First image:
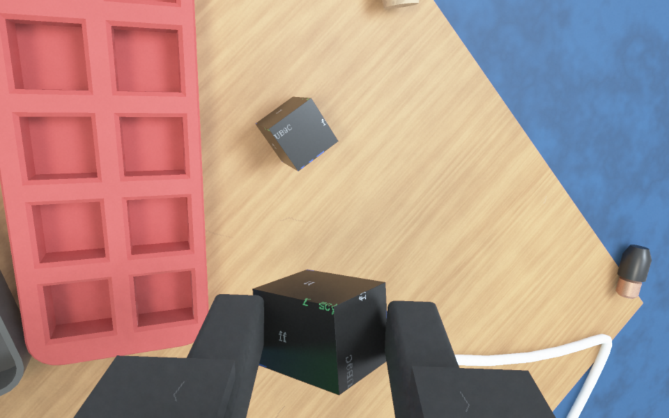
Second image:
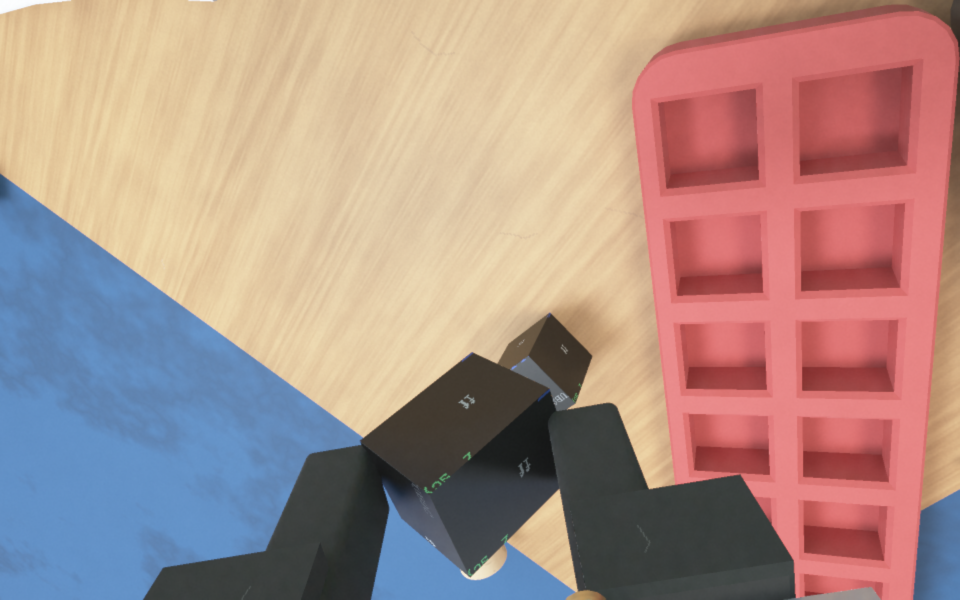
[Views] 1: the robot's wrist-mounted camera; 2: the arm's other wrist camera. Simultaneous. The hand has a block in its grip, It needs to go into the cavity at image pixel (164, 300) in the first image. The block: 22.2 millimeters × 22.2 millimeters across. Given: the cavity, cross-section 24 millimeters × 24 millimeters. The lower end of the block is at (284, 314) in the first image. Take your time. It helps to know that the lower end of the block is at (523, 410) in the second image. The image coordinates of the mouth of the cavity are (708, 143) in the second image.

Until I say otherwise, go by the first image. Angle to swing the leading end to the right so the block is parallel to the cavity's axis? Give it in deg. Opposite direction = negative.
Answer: 31
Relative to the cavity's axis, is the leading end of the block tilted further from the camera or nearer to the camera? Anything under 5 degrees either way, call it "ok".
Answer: ok
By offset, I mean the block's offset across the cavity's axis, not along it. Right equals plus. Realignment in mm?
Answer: -37.7 mm
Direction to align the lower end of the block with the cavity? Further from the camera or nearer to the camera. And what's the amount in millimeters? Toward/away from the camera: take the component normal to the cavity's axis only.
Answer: further, 20.9 mm
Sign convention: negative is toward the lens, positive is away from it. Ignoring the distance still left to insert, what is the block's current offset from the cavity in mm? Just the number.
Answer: -20.9
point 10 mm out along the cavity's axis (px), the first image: (165, 310)
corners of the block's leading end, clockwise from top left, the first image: (252, 288), (307, 269), (311, 337), (258, 365)
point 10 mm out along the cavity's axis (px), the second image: (706, 153)
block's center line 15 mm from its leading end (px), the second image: (468, 458)
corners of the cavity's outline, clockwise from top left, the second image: (657, 104), (755, 89), (759, 181), (665, 190)
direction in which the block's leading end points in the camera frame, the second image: [0.72, -0.54, 0.45]
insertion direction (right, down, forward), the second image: [0.33, -0.47, 0.82]
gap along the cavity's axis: 81.6 mm
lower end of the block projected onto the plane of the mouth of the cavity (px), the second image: (597, 247)
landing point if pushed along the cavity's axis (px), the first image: (238, 234)
